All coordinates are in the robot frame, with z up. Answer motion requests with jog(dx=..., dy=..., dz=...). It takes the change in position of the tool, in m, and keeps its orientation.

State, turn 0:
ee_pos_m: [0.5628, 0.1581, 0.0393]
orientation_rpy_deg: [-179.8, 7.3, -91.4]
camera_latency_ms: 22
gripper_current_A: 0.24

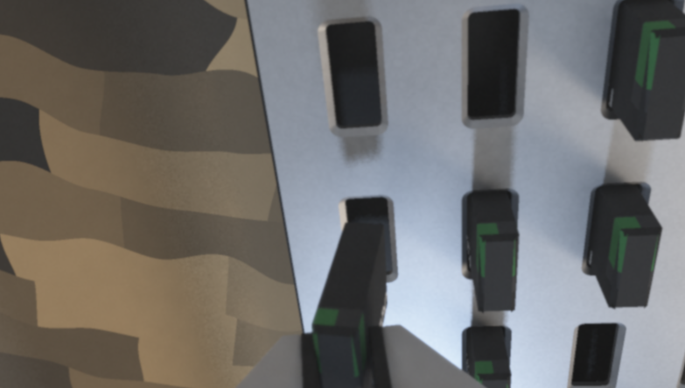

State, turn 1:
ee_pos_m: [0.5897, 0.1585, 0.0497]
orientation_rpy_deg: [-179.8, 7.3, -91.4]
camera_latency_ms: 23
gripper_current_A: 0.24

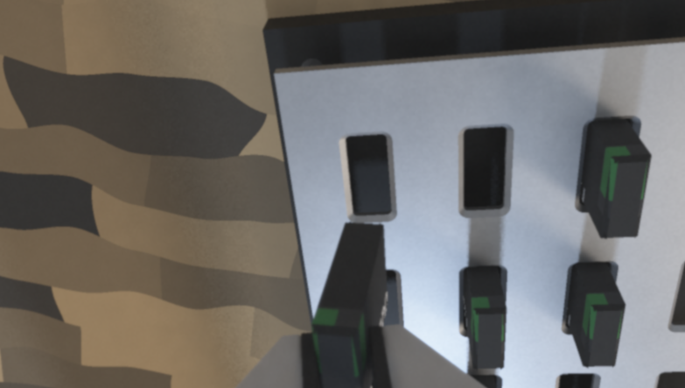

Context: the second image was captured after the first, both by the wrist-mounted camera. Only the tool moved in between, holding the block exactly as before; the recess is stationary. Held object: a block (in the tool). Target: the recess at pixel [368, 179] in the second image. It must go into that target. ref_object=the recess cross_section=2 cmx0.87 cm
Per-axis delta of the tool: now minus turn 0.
[0.0269, 0.0004, 0.0104]
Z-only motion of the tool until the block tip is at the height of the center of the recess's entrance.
jog(dx=0.0000, dy=0.0000, dz=-0.0237)
